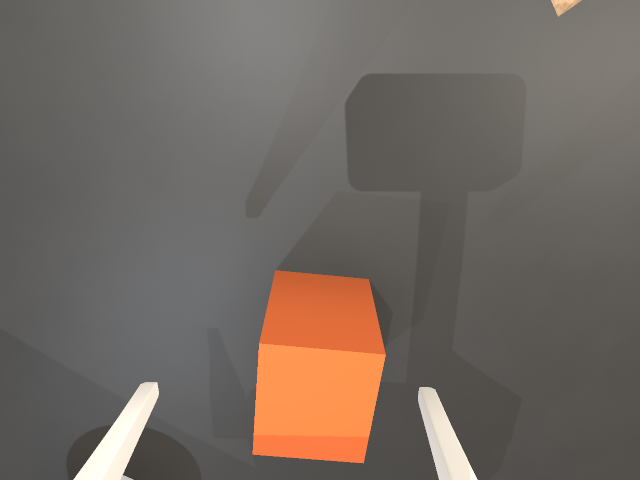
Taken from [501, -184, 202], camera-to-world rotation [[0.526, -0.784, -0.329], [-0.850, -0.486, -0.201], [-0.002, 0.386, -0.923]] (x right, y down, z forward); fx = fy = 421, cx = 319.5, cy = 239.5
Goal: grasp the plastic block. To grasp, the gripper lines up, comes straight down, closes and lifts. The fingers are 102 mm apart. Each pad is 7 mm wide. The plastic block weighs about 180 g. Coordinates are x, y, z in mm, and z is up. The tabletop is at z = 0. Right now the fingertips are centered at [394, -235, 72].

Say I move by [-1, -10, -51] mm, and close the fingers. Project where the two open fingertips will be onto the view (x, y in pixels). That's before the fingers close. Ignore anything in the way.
[210, 325] and [410, 329]

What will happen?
It's held firmly, and lifts cleanly.
